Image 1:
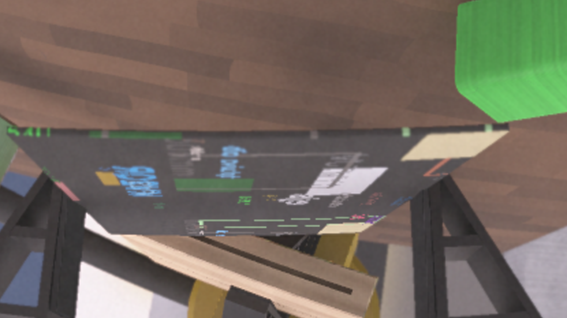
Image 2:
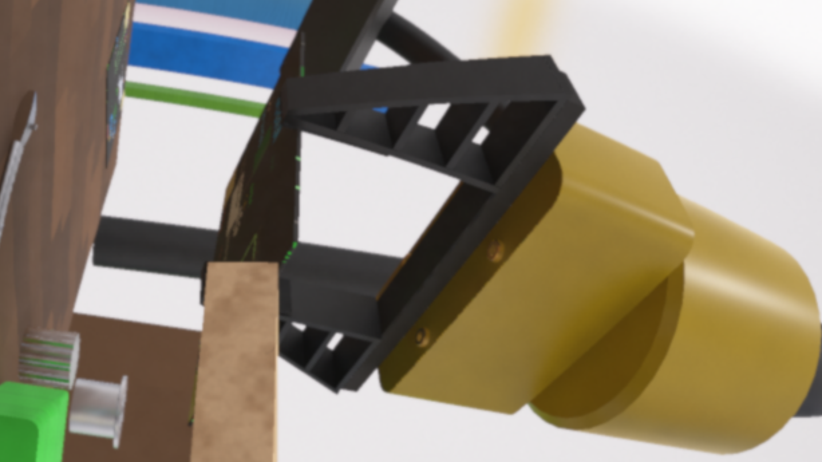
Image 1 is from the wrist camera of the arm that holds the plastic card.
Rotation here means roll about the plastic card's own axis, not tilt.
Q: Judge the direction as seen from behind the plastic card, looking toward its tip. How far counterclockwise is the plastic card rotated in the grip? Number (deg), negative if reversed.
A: 2
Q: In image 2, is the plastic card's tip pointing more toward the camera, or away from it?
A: toward
